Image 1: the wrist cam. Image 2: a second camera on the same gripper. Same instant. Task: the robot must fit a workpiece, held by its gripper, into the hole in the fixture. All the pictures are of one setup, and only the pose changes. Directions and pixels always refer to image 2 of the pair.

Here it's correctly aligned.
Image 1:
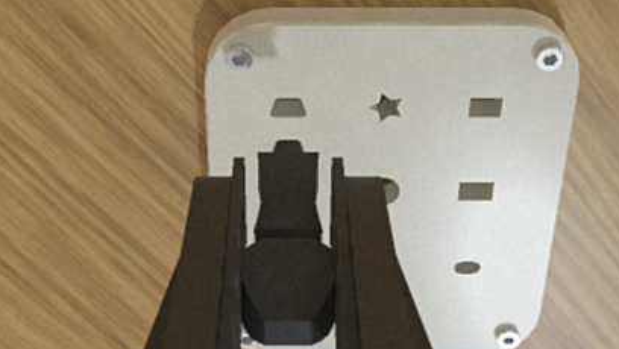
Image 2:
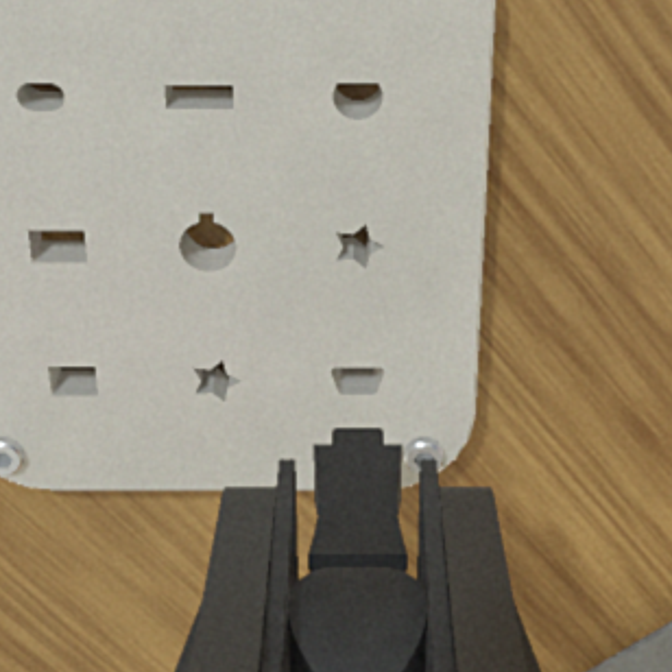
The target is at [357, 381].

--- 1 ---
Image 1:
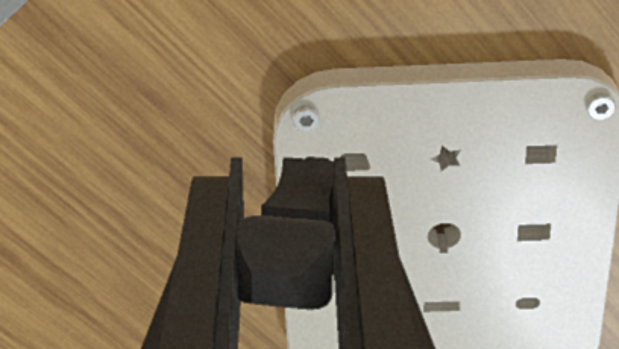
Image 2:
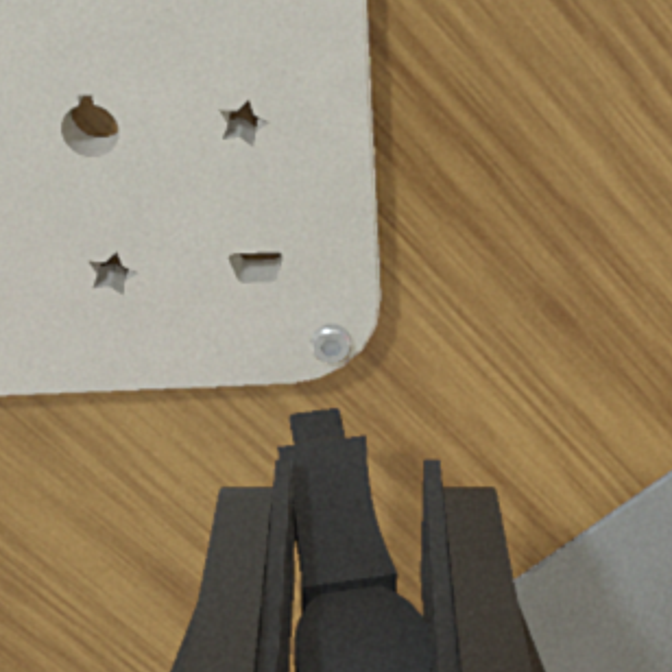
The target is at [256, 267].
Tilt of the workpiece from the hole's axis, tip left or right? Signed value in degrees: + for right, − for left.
-11
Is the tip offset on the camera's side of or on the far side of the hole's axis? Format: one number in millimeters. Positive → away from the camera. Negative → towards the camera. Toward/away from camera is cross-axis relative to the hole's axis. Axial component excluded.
9
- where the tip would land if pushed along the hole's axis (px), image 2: [317, 346]
